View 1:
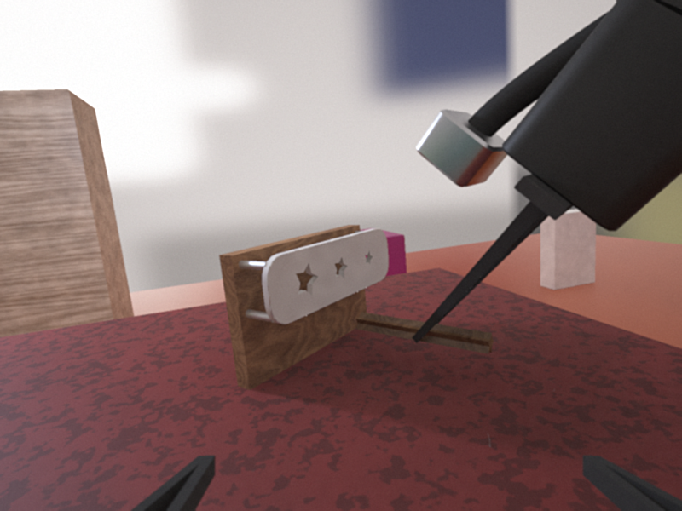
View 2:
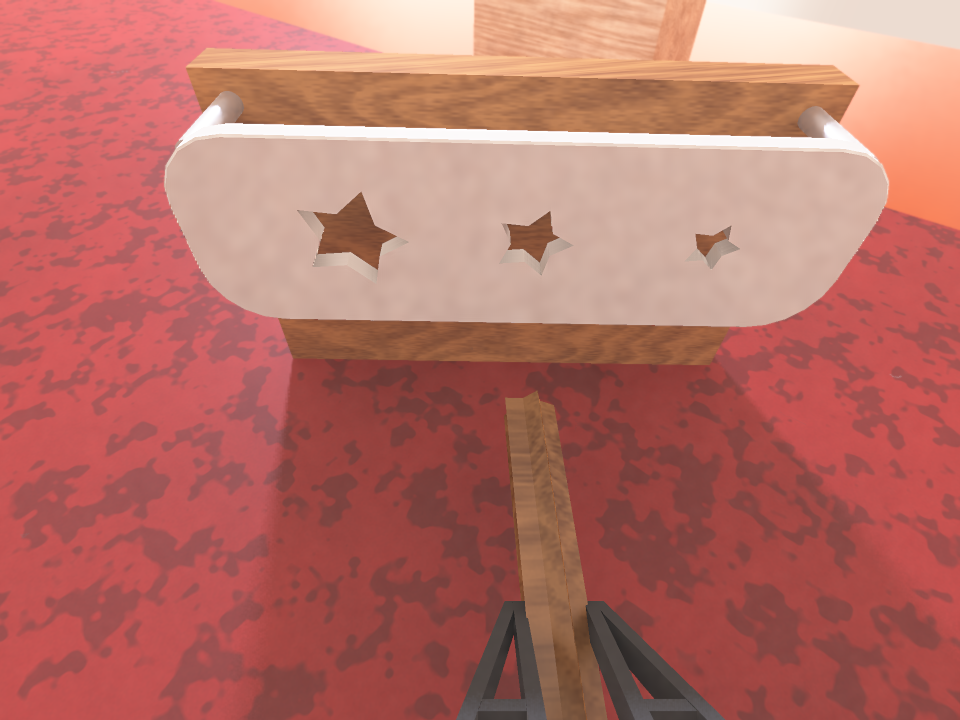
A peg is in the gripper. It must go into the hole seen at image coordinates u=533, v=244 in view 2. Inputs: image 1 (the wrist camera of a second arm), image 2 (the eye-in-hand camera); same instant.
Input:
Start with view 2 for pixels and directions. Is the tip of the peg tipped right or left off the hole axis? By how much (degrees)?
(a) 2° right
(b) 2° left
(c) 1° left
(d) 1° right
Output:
b

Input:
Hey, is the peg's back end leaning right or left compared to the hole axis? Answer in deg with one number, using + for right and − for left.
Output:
2

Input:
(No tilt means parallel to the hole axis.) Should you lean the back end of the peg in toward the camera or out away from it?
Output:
toward

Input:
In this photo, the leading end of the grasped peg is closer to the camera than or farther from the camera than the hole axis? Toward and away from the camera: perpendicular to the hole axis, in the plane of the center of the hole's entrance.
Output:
farther

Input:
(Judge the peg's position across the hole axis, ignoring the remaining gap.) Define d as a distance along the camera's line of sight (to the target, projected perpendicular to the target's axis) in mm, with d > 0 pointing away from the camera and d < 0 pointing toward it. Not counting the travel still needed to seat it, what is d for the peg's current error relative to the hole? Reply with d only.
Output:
36.9
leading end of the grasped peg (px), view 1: (360, 321)
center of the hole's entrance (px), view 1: (340, 268)
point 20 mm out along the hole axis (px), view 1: (364, 269)
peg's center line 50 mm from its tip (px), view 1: (428, 333)
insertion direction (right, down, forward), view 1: [-0.80, -0.04, 0.60]
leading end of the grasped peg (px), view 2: (526, 406)
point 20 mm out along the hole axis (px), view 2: (541, 313)
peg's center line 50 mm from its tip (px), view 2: (557, 645)
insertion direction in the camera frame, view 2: [0.00, -0.74, 0.67]
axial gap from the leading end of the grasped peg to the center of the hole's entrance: 11.7 mm
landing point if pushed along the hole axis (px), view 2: (523, 368)
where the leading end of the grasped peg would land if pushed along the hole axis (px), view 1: (346, 319)

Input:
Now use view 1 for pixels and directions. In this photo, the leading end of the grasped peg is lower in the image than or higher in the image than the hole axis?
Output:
lower

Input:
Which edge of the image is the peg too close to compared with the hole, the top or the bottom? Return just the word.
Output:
bottom
